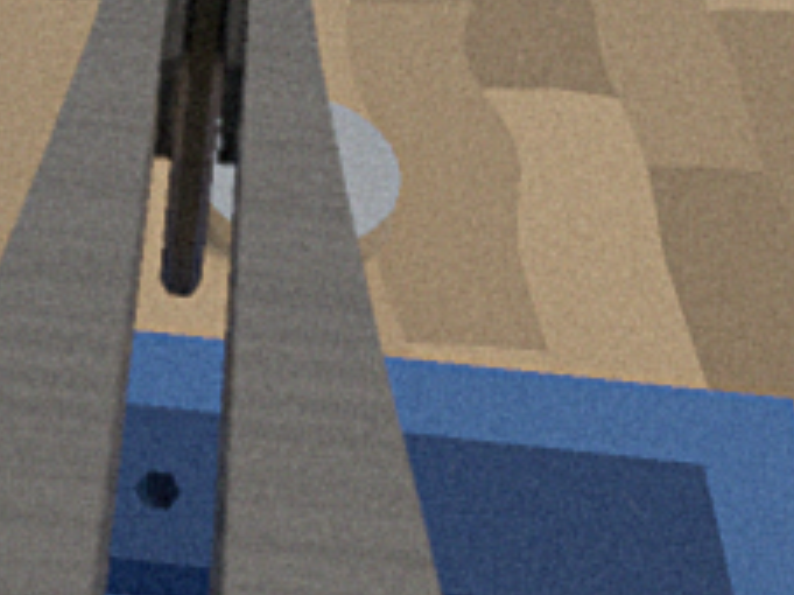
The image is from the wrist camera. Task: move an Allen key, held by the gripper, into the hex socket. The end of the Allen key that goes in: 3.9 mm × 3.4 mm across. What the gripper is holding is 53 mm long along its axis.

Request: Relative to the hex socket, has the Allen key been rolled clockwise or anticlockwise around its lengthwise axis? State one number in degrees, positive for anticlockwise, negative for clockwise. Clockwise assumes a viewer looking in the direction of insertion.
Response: 0
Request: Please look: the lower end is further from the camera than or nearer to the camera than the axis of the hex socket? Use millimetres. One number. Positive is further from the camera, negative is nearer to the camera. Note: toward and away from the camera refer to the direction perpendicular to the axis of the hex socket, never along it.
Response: 3.5
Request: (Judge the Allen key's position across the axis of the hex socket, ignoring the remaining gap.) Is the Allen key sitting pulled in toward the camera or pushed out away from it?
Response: Pushed out away from the camera, 3.5 mm.
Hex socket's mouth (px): (157, 490)
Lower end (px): (180, 283)
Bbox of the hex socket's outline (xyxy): [135, 470, 180, 510]
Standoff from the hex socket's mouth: 26.2 mm
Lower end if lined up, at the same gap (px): (172, 314)
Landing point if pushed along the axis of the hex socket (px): (165, 459)
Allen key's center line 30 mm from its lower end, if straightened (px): (200, 37)
